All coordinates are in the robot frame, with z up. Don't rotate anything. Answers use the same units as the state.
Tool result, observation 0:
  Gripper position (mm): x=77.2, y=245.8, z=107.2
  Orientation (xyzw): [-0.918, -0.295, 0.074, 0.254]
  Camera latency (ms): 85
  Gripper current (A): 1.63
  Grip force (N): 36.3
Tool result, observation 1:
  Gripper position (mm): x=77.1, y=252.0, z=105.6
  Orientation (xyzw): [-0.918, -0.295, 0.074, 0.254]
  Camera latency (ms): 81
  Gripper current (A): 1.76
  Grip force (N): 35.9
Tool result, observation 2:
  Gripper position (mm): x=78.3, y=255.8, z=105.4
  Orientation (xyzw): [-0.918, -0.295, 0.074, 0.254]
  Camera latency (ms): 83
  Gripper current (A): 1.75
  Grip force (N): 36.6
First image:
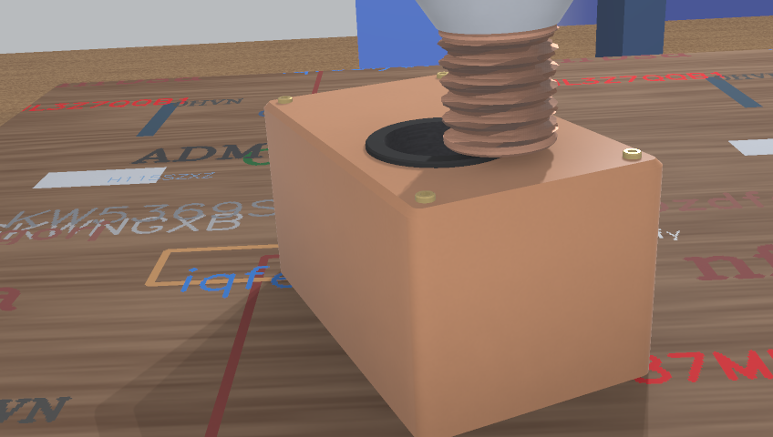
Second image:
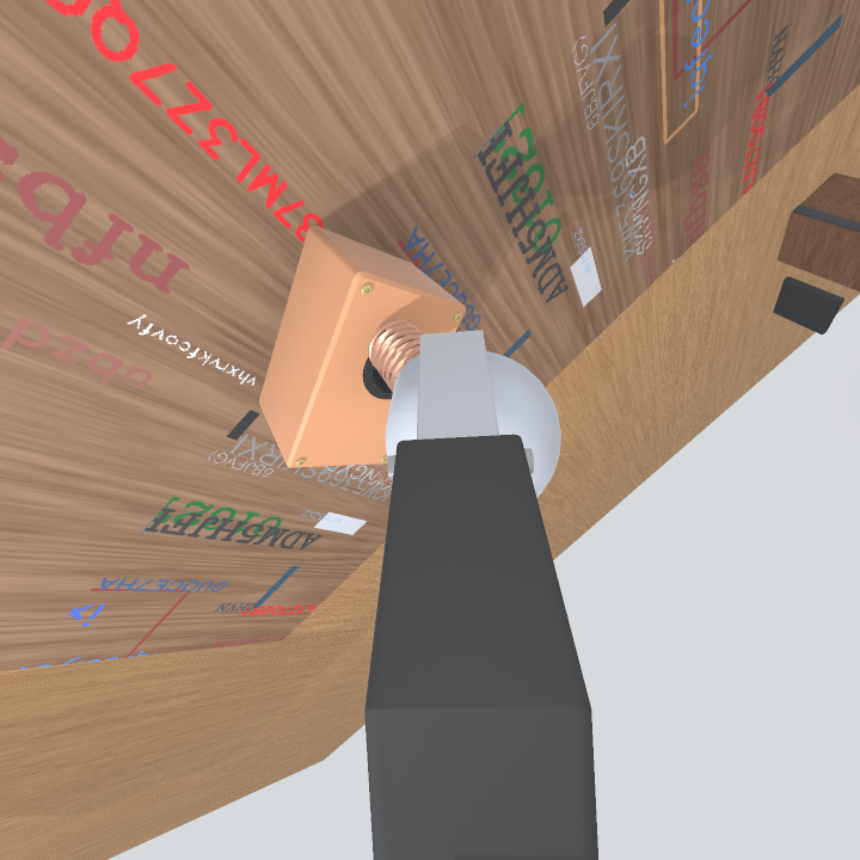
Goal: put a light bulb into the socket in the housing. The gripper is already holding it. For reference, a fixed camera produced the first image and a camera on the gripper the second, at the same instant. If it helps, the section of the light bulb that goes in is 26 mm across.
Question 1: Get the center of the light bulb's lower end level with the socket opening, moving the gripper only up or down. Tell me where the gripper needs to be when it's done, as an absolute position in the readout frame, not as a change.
x=78.3, y=255.8, z=104.8
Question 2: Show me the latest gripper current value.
1.75 A
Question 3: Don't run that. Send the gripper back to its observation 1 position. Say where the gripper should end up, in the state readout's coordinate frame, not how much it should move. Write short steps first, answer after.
Now at x=78.3, y=255.8, z=105.4
Move by x=-1.2, y=-3.8, z=0.2
x: 78.3 - 1.2 = 77.1
y: 255.8 - 3.8 = 252.0
z: 105.4 + 0.2 = 105.6
So: x=77.1, y=252.0, z=105.6
